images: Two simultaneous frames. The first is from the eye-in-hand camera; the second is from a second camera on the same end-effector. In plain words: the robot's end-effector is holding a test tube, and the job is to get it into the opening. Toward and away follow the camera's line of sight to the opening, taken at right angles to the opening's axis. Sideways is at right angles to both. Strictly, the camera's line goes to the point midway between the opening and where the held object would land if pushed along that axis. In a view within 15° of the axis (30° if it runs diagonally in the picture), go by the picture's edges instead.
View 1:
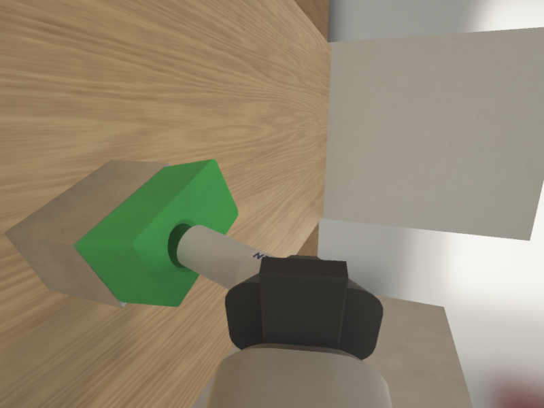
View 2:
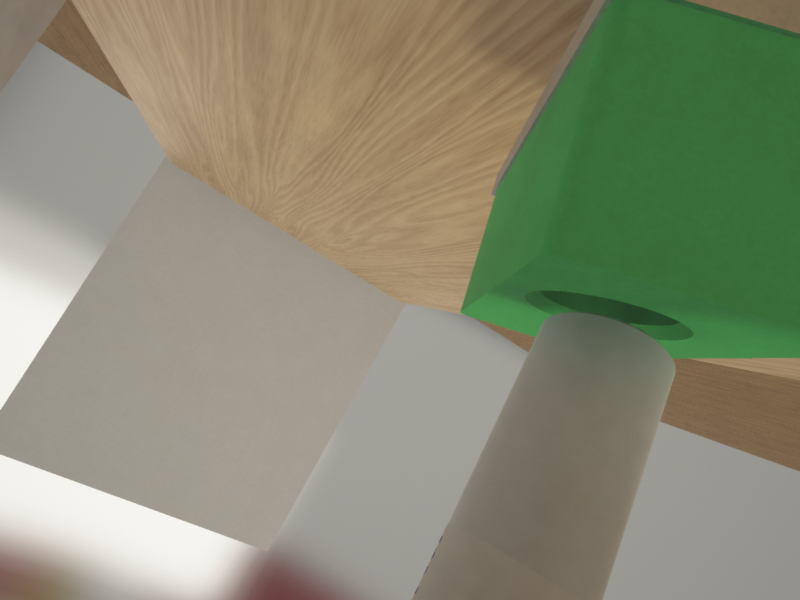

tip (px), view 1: (192, 244)
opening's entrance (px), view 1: (186, 245)
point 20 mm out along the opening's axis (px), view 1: (220, 244)
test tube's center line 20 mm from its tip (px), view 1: (223, 259)
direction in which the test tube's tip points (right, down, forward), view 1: [-0.82, -0.27, 0.50]
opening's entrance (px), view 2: (602, 316)
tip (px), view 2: (605, 346)
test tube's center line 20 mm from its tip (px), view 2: (561, 456)
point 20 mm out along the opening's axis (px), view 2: (572, 432)
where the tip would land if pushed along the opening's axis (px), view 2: (612, 318)
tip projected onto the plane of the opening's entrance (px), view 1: (184, 245)
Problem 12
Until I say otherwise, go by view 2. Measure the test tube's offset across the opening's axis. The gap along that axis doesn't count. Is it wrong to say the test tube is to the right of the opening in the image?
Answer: No
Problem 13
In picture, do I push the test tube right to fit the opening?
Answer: No
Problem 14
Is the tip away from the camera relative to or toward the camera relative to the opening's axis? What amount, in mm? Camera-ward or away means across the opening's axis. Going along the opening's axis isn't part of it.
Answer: 0.5 mm toward
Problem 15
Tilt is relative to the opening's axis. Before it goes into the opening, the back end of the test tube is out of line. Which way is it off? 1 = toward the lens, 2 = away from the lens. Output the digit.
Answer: 1
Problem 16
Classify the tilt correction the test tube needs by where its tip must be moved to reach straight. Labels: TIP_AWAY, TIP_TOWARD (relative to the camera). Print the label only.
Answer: TIP_TOWARD
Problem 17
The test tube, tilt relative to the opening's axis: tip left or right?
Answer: right
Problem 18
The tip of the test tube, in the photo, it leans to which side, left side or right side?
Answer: right
